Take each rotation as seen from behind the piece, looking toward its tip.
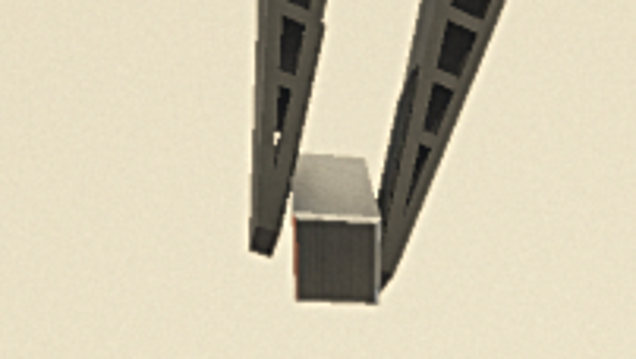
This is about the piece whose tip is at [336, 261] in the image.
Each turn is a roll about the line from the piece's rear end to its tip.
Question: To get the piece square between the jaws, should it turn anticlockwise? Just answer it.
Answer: Yes
